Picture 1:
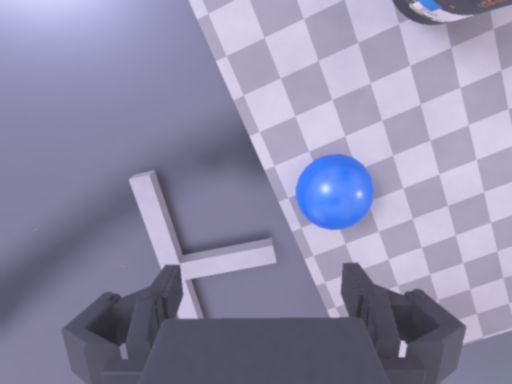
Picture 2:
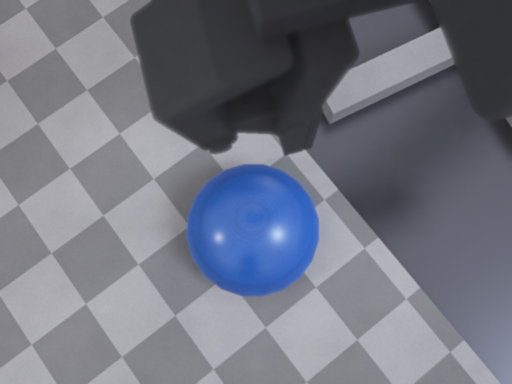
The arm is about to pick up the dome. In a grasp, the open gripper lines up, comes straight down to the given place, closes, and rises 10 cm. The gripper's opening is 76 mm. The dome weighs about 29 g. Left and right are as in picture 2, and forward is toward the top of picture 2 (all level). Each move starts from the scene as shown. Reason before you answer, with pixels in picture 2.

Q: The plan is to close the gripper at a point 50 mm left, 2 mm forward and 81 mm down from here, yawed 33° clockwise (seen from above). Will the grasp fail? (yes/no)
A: Open fingertips: [167, 135] and [341, 191]
Their height above the table: 17 mm
Way in: clear.
The fingers overlap it by 7 mm from their tips.
They meet a corner or a slope.
That's too steep for friction to hold.
Answer: yes

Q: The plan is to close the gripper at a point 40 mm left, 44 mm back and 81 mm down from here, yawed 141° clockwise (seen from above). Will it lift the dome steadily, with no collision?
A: Open fingertips: [221, 357] and [334, 199]
Their height above the table: 17 mm
Way in: clear.
The fingers overlap it by 9 mm from their tips.
They meet a corner or a slope.
That's too steep for friction to hold.
Answer: No.
